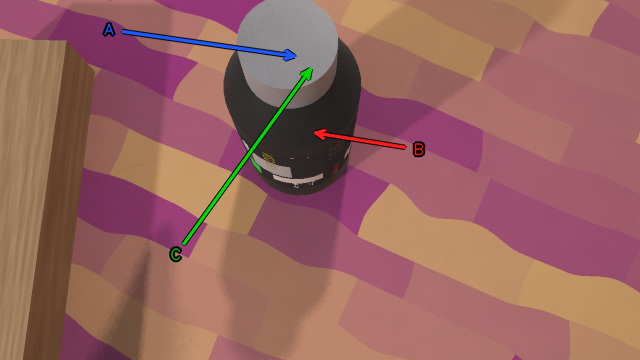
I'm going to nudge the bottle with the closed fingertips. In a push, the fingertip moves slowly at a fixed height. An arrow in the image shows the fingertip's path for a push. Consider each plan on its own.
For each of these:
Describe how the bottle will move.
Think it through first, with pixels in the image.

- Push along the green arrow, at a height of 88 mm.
Center of mass: (295, 112)
Path: (184, 243) to (309, 69)
The push is 88 mm up, and the edge of the base is 22 mm past the center of mass.
Tipping takes table friction over about 0.2, and most tables have more.
Answer: It starts to tip over.

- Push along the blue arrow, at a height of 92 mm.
Center of mass: (295, 112)
Path: (123, 31) to (293, 56)
The push is 92 mm up, and the edge of the base is 22 mm past the center of mass.
Tipping takes table friction over about 0.2, and most tables have more.
Answer: It starts to tip over.
